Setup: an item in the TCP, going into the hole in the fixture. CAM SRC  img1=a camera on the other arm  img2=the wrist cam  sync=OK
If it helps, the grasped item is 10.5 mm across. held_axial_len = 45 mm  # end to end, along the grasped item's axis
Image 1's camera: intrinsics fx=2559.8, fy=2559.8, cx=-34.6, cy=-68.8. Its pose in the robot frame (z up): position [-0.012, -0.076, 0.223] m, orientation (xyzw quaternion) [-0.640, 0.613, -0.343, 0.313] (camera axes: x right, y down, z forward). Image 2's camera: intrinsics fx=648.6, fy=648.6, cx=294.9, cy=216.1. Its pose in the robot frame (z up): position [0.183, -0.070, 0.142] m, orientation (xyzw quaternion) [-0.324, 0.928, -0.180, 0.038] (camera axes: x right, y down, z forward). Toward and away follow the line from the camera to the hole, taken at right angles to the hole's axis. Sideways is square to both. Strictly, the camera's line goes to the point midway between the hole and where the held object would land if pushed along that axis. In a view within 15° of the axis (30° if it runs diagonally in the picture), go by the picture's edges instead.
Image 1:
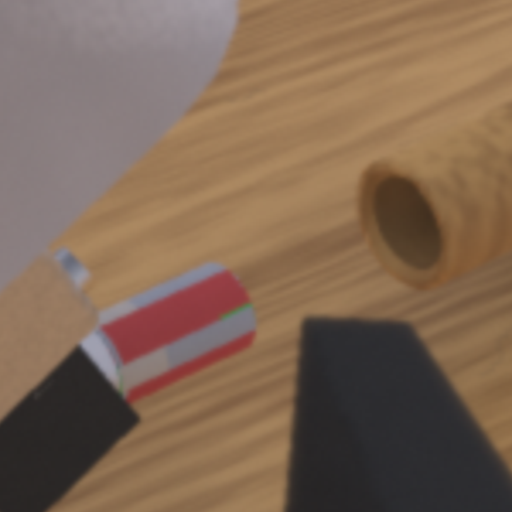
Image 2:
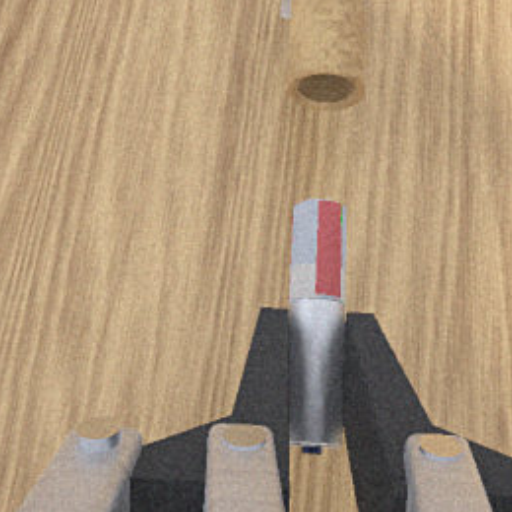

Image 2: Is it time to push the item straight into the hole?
Yes. It's lined up and straight, so guide it straight in.
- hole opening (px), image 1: (400, 226)
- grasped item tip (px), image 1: (228, 305)
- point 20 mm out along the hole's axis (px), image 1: (271, 285)
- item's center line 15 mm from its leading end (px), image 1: (124, 353)
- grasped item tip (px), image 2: (320, 208)
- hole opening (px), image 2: (325, 92)
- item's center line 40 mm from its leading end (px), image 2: (312, 421)
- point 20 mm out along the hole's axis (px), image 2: (322, 179)
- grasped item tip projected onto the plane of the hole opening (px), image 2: (324, 93)
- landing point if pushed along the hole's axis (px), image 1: (398, 226)
